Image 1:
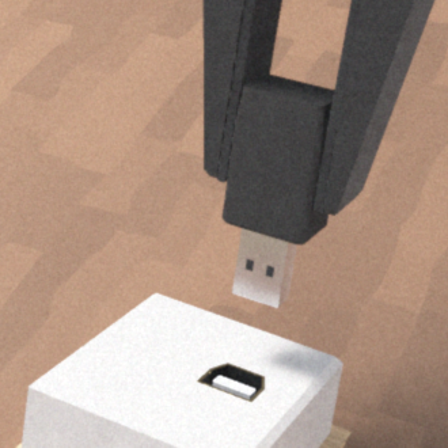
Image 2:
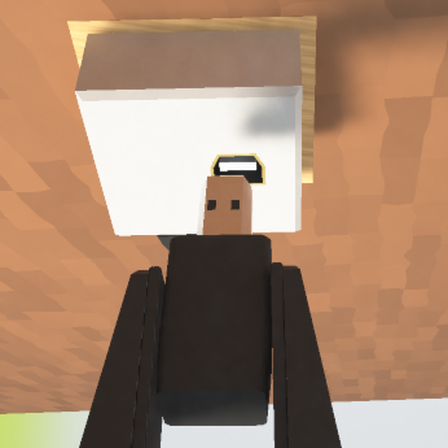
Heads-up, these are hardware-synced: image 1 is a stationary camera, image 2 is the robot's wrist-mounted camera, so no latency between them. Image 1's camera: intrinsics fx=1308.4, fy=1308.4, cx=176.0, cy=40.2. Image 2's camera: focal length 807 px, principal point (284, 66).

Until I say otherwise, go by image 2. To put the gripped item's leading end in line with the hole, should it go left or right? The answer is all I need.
Right
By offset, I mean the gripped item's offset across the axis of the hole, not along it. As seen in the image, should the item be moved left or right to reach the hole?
Right
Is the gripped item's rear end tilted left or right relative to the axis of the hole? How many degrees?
1° left
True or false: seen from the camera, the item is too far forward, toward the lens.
True
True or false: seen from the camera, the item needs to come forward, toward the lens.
False
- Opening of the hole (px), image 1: (235, 380)
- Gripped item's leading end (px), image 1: (263, 293)
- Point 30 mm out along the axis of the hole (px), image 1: (264, 203)
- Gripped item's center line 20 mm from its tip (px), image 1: (281, 177)
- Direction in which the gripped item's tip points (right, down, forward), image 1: [-0.12, 0.96, 0.24]
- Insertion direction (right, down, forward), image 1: [-0.14, 0.96, 0.25]
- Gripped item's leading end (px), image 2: (226, 189)
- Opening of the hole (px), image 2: (237, 169)
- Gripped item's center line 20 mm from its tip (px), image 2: (219, 304)
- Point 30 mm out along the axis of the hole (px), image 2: (233, 330)
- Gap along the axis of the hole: 11 mm
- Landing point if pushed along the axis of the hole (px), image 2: (228, 134)
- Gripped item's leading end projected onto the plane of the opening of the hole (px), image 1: (253, 355)
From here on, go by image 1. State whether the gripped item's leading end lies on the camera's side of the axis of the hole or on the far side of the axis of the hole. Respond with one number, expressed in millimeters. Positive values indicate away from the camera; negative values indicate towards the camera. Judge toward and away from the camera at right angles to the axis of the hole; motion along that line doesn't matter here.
9
